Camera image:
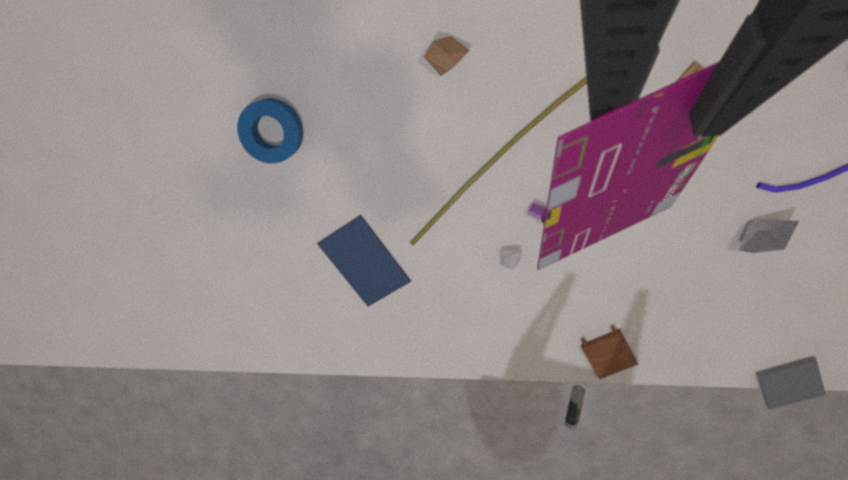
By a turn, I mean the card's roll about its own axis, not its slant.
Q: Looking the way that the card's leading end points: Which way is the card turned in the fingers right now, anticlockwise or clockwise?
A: Anticlockwise
